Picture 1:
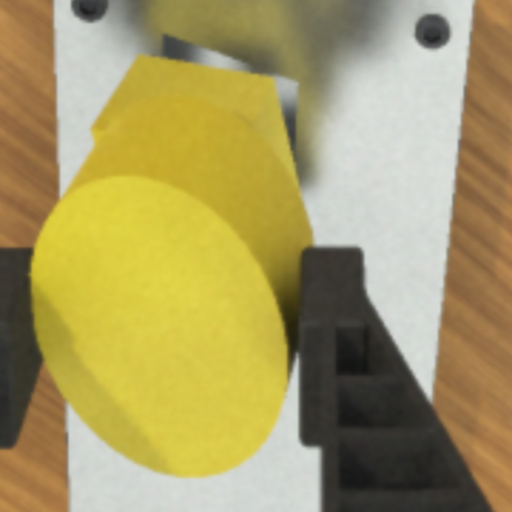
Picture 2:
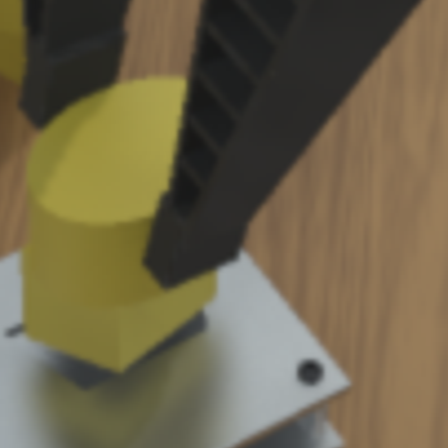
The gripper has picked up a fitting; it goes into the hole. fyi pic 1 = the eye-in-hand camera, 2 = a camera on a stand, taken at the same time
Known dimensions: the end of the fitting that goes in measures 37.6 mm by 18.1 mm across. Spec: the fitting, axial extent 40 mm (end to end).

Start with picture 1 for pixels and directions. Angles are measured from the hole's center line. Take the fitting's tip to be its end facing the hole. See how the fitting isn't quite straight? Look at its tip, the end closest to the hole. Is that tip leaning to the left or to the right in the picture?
Right
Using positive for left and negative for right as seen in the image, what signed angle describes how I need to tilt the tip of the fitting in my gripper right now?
5.8°
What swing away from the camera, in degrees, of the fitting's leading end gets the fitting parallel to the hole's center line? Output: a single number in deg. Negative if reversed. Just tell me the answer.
-3.4
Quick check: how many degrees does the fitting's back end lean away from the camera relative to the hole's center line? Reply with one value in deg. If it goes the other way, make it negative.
-3.4
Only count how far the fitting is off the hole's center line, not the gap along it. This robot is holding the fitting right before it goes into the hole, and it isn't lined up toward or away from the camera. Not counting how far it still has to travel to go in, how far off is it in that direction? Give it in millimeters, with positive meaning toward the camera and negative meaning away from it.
+2 mm
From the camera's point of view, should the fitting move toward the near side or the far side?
Toward the far side.
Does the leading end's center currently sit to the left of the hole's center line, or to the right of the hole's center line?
right
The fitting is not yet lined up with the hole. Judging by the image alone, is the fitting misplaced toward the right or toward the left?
Toward the right
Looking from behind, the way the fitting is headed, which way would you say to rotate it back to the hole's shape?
Clockwise.
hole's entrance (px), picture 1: [227, 156]
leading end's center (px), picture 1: [233, 162]
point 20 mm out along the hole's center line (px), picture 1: [207, 241]
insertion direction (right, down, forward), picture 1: [0.06, -0.42, 0.90]
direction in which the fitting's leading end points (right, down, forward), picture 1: [0.14, -0.35, 0.93]
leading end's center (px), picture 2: [132, 312]
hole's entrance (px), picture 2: [120, 323]
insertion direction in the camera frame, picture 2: [0.00, 0.56, 0.83]
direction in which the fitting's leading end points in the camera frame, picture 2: [-0.01, 0.65, 0.76]
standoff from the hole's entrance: 4 mm
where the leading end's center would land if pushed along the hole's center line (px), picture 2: [132, 324]
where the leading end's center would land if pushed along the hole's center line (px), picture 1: [236, 147]
